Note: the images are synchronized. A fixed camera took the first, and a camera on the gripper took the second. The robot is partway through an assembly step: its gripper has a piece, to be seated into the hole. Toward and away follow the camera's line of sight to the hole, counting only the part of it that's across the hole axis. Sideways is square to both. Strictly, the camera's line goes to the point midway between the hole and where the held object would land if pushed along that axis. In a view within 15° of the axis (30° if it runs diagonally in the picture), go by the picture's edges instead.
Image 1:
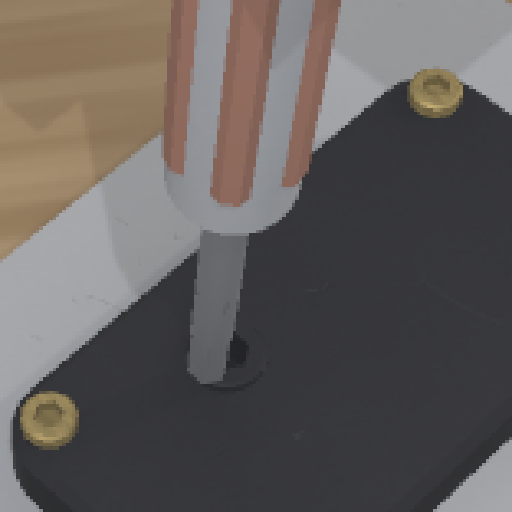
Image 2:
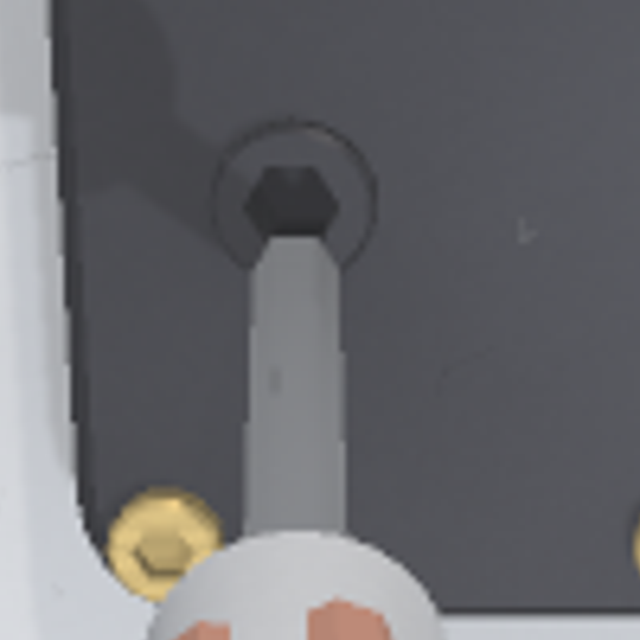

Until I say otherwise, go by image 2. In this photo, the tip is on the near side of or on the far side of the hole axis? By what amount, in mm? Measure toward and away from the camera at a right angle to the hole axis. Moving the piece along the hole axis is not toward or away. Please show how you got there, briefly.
Image 2: tip at [295, 268], hole at [291, 208]
Image 1: tip at [207, 367], hole at [226, 350]
Let g be the gap along the axis, d the offset away from image 2's camera, and s the offset to the right in image 2
s ≈ 1.5 mm
In image 2 it looks 3.0 mm out along the axis: 0.3 g + 0.95 d - 0.01 s = 3.0
In image 1 it looks -2.0 mm out along the axis: 0.54 g - 0.37 d - 0.76 s = -2.0
Solving: g = 0.5 mm, d = 3.0 mm
So: Far side, 3.0 mm
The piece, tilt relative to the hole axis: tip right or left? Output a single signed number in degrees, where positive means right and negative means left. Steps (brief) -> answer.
Tip at [295, 268]
30 mm back along its center line: [295, 507]
If it were straight, that would be at [218, 456]
The difference has a component of 91.2 px right
At about 21.39 px/mm, that's 91.2 / 21.39 = 4.3 mm
Its rear end leans asin(4.3 / 30) = 8° that way, so its tip points left
So: -8
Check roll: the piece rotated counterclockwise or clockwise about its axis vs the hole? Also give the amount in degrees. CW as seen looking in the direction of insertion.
0 degrees
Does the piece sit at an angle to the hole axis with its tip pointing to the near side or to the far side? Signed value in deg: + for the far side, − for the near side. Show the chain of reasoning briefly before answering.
Tip at [295, 268]
30 mm back along its center line: [295, 507]
If it were straight, that would be at [218, 456]
The difference has a component of 20.2 px to the far side
At about 19.87 px/mm, that's 20.2 / 19.87 = 1.0 mm
Its rear end leans asin(1.0 / 30) = 2° that way, so its tip points to the near side
So: -2
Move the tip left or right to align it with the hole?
Left
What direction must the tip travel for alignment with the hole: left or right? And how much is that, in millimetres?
Left, 1.5 mm
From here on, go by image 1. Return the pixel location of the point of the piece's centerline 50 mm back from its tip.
[236, 148]
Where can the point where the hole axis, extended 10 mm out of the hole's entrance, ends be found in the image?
[230, 302]
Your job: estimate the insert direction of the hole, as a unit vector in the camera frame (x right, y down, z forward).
[0.02, 0.49, 0.87]
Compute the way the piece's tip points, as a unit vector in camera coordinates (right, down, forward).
[0.00, 0.36, 0.93]
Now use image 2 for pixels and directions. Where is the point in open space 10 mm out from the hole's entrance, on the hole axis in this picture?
[269, 260]
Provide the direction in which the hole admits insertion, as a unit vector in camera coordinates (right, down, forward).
[0.00, -0.28, 0.96]
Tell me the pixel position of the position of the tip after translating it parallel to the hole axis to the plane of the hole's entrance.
[296, 266]
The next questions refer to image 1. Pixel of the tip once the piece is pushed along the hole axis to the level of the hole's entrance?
[207, 369]
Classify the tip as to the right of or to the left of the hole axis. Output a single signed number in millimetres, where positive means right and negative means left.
-2.1
